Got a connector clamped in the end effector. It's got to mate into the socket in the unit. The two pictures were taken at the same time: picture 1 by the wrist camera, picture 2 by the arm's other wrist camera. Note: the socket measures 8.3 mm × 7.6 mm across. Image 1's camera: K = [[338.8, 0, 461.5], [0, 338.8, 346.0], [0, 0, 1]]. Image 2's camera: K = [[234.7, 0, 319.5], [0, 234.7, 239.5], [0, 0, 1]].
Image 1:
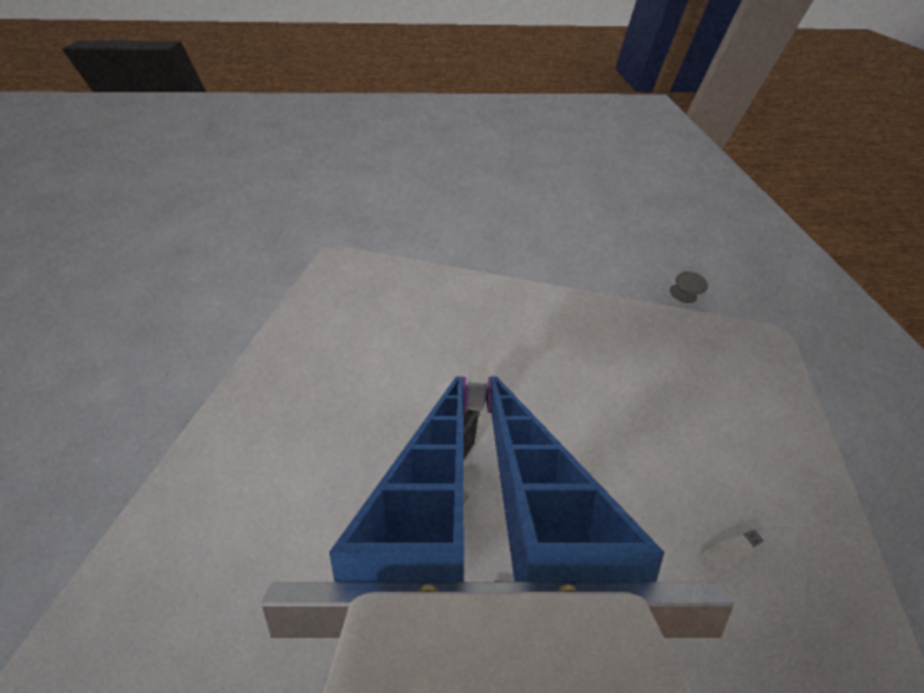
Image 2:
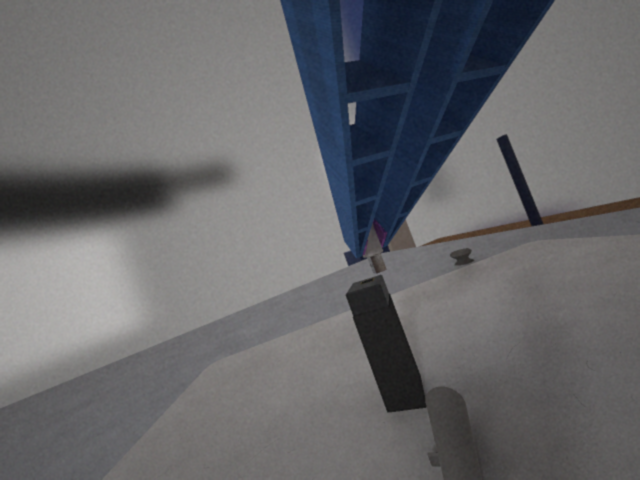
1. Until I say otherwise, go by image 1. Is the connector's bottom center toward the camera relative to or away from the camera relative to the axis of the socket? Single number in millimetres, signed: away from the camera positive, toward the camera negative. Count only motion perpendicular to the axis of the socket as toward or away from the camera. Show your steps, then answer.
Image 1: bottom at (474, 409), socket at (458, 410)
Image 2: bottom at (379, 271), socket at (367, 281)
Let g be the gap along the axis, d the offset away from image 1's camera, and s the offset to the right in image 1
s ≈ 10.4 mm
In image 1 it looks 0.3 mm out along the axis: 0.42 g + 0.91 d - 0.05 s = 0.3
In image 2 it looks 3.3 mm out along the axis: 0.98 g + 0.18 d + 0.06 s = 3.3
Solving: g = 2.8 mm, d = -0.4 mm
Final answer: -0.4
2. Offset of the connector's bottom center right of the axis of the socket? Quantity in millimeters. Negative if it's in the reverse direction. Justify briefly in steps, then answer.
Bottom at (474, 409), socket at (458, 410)
Gap along the axis ≈ 2.8 mm
Pushed straight in, it lands at (474, 411)
Its miss has a component of 15.6 px right
Scale that way ≈ 1.51 px/mm
Offset = 15.6 / 1.51 = 10.3 mm
Final answer: 10.3
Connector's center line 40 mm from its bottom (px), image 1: (478, 379)
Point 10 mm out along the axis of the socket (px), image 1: (459, 403)
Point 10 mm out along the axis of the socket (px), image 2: (362, 267)
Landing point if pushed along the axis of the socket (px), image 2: (381, 275)
